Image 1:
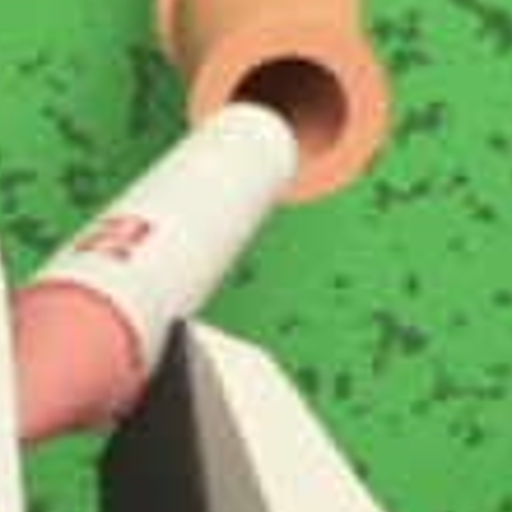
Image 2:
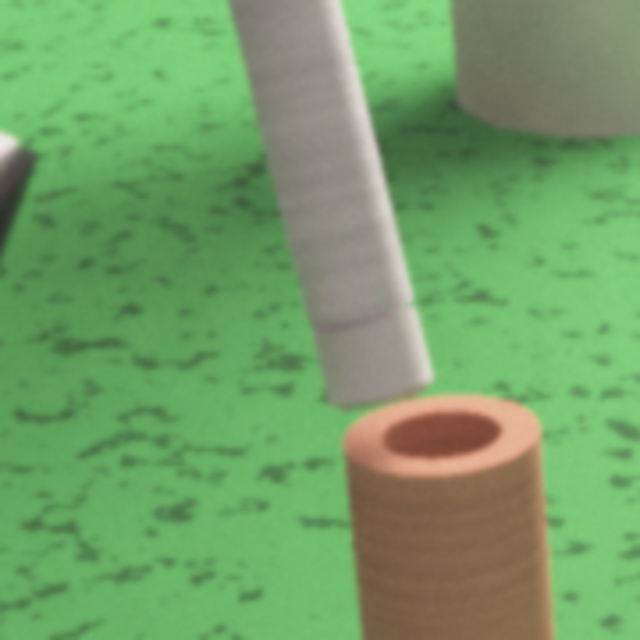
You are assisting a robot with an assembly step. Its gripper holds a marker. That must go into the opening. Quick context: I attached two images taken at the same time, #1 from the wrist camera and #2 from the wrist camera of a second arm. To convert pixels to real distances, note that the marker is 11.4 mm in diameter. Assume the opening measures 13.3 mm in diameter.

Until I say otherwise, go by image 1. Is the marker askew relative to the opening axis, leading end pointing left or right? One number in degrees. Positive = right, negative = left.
11

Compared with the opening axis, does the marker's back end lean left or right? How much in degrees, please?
left, 11°

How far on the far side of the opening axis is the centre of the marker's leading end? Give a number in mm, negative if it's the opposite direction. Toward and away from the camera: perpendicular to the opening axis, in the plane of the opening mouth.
1.6

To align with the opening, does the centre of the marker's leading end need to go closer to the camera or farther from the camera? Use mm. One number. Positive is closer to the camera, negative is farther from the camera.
1.6

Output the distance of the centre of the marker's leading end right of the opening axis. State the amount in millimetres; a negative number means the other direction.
-5.7

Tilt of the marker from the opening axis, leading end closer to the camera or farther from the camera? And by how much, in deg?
farther, 14°
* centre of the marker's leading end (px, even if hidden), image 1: (244, 155)
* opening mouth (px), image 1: (287, 112)
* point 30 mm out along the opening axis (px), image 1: (323, 223)
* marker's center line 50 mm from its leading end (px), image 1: (141, 270)
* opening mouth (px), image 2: (441, 434)
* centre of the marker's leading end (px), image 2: (383, 400)
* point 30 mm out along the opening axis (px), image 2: (419, 171)
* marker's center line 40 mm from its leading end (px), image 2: (291, 35)
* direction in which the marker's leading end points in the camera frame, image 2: [0.23, 0.97, 0.11]
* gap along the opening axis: 4.9 mm
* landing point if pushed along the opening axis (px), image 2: (387, 441)
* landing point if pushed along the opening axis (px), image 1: (240, 139)

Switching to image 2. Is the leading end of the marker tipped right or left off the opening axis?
right
